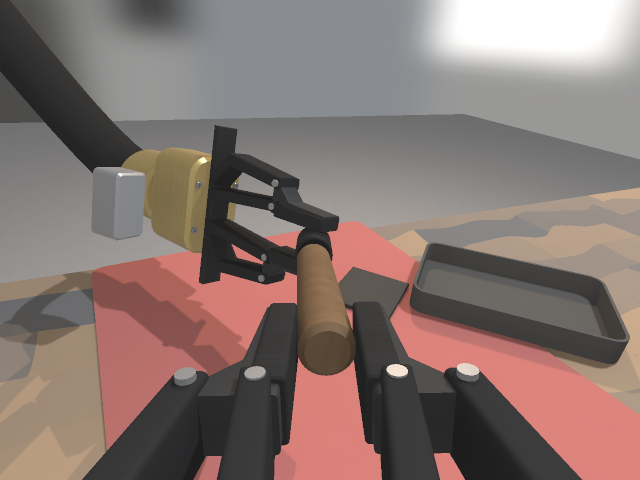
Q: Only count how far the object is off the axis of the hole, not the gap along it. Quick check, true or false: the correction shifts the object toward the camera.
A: False

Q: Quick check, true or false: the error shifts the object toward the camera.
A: True

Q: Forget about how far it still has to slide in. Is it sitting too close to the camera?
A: Yes

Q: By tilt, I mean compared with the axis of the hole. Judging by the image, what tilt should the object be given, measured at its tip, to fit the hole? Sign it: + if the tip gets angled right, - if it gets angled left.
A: 2°

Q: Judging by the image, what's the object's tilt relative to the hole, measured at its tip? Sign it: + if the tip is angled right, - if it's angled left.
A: -2°

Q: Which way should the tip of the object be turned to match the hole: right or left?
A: Right
